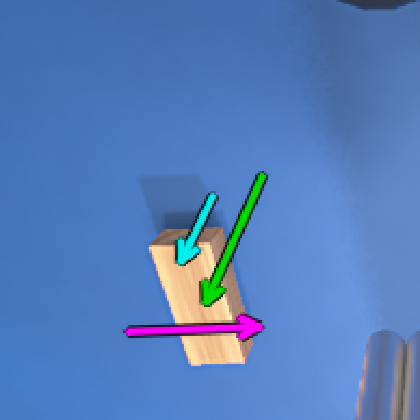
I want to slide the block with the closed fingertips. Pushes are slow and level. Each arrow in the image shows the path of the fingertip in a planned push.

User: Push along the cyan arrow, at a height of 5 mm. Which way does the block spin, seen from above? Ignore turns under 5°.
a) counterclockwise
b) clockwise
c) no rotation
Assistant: a
